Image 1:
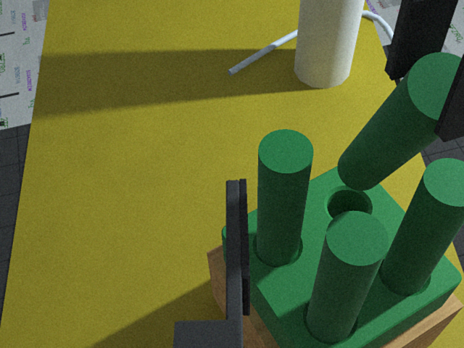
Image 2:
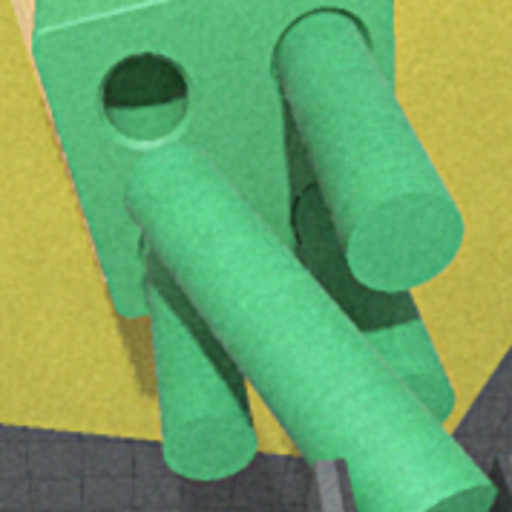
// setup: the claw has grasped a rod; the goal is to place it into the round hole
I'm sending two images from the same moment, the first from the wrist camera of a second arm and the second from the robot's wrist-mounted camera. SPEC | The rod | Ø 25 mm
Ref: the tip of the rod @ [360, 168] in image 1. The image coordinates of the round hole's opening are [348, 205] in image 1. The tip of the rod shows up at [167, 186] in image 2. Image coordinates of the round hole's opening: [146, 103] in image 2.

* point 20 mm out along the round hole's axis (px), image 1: [353, 187]
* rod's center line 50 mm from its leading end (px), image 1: [386, 142]
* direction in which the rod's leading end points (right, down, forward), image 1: [-0.02, 0.23, 0.97]
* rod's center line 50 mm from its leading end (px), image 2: [262, 305]
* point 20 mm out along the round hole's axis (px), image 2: [150, 136]
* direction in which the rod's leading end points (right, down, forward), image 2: [-0.43, -0.71, 0.56]
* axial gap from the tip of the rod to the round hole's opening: 44.2 mm
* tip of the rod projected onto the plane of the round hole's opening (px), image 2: [156, 107]
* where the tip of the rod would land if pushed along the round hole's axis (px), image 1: [348, 210]
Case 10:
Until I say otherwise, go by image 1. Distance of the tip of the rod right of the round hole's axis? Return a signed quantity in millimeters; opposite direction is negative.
+0.8
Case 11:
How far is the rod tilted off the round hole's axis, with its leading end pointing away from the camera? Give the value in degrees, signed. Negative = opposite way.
+19
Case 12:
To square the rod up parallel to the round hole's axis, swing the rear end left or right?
left
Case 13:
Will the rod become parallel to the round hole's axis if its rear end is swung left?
yes
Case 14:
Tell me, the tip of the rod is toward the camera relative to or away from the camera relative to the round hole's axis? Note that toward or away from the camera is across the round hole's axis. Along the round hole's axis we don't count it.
toward
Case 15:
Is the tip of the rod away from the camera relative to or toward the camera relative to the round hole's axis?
toward
